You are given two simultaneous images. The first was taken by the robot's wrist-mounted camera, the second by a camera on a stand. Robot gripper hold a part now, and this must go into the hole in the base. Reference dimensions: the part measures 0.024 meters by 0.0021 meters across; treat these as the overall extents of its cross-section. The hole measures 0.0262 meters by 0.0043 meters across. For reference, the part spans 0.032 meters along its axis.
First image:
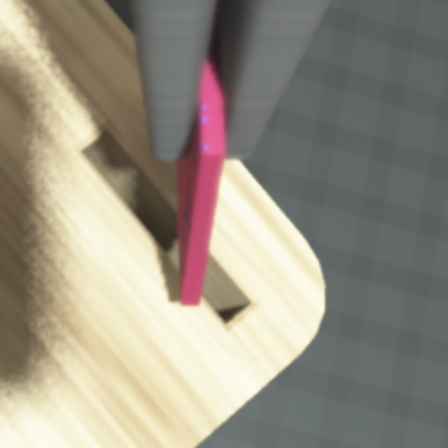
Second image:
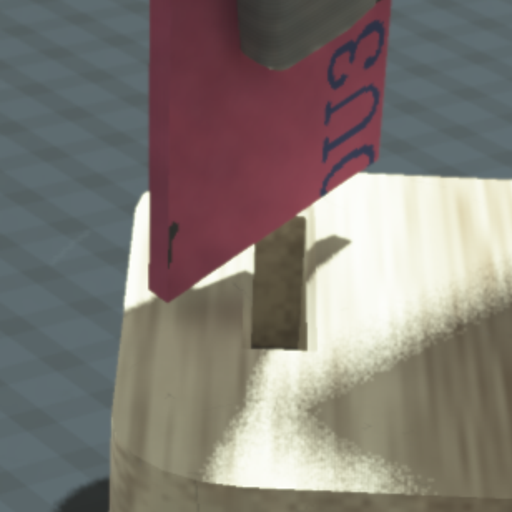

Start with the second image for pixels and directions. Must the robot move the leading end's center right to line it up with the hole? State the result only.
Yes
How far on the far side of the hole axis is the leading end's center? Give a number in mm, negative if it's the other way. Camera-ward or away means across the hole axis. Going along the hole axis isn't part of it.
0.1
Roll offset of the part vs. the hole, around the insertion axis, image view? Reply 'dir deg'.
cw 42
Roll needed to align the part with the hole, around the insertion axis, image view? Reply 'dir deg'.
ccw 42
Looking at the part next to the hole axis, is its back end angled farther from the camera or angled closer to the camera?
Closer
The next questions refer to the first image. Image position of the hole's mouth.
[168, 225]
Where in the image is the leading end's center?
[186, 210]
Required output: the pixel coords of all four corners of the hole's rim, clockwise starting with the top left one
[81, 149], [108, 127], [254, 301], [227, 324]
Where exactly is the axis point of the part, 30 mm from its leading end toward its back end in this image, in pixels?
[207, 53]
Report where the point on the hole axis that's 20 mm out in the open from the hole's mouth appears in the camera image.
[218, 176]
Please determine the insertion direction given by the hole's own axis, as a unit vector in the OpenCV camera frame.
[-0.20, 0.18, 0.96]
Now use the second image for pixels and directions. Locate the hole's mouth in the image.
[280, 273]
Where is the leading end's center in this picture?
[265, 225]
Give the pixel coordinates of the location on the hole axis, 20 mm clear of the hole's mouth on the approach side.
[293, 31]
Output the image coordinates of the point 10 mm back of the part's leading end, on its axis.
[270, 125]
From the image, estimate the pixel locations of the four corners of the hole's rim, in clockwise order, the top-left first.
[255, 206], [306, 208], [307, 347], [251, 344]
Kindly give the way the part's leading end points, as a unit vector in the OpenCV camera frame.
[-0.02, 0.66, 0.75]
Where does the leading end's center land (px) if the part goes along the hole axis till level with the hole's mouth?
[263, 271]
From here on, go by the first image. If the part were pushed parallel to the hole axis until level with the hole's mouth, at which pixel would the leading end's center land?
[177, 219]
